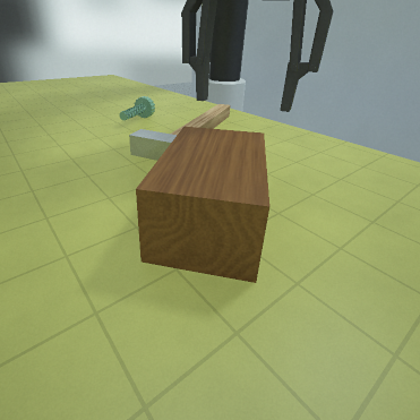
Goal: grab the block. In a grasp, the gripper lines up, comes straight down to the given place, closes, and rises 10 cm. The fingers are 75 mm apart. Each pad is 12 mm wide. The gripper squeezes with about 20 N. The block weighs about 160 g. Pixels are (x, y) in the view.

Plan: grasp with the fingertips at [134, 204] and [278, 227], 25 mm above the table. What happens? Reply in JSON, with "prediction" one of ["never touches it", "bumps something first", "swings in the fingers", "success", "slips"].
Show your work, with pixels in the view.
Way in: clear.
The fingers overlap it by 20 mm from their tips.
Width at the pads: 59 mm
Once gripped, the pads press on it head-on.
Weight: about 160 g
Center of mass: [212, 187], 35 mm horizontally from the middle of where it's gripped
The pads can hold that.
Answer: {"prediction": "success"}
